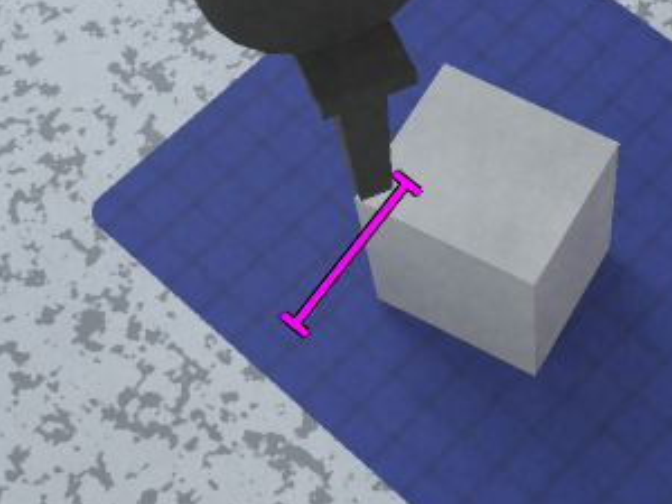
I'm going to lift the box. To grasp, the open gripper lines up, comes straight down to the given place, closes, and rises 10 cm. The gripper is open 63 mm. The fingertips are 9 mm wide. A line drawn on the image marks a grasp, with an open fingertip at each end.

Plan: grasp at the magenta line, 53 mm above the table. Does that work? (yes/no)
no
